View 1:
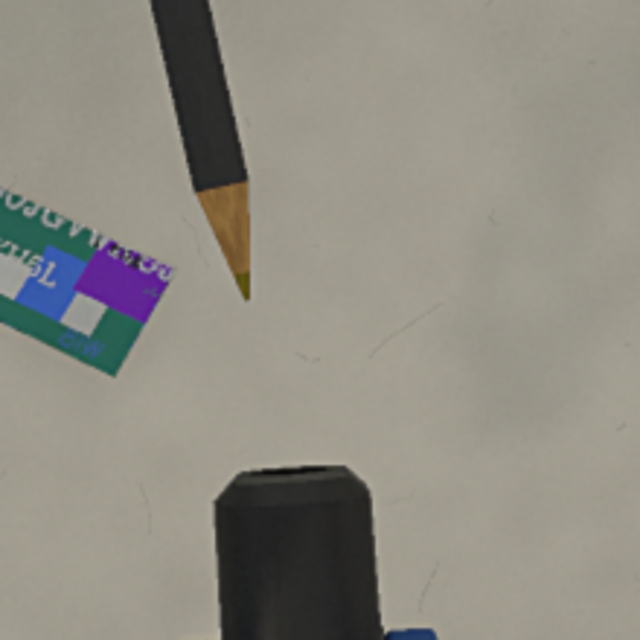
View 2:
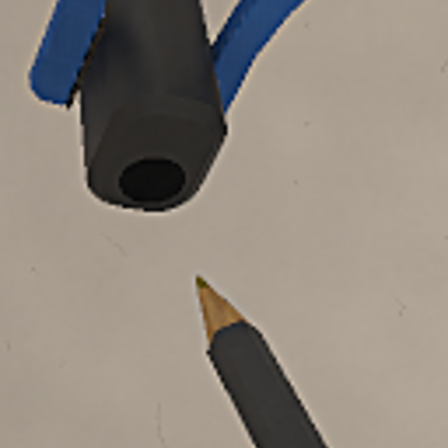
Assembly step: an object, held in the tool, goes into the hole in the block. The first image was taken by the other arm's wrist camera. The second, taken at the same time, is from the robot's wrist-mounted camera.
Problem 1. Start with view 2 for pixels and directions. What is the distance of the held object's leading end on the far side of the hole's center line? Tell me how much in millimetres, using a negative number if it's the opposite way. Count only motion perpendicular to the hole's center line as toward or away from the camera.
-0.8

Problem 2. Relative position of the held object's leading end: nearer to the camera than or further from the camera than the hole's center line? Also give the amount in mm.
nearer, 0.8 mm

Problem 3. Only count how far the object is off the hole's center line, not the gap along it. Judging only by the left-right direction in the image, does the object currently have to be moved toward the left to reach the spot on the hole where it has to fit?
Yes

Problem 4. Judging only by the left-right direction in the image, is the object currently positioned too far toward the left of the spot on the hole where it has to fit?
No

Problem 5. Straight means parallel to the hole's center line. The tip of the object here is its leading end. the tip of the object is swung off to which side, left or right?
left

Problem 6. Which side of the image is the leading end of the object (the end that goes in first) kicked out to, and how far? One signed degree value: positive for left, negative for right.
13°

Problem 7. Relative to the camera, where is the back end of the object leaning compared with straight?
Toward the camera

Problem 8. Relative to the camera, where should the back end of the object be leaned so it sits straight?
Away from the camera
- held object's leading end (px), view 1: (247, 300)
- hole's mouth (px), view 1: (289, 471)
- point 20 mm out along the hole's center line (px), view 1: (278, 303)
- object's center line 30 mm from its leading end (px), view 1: (190, 45)
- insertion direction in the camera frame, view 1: [0.07, 0.99, -0.10]
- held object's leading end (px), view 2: (197, 277)
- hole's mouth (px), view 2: (152, 181)
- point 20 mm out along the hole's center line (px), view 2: (166, 283)
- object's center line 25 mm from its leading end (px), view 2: (266, 402)
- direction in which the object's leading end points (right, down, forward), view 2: [-0.45, -0.57, 0.69]
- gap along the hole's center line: 20.4 mm
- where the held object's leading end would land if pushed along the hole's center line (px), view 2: (181, 173)
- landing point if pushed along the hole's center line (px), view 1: (258, 475)
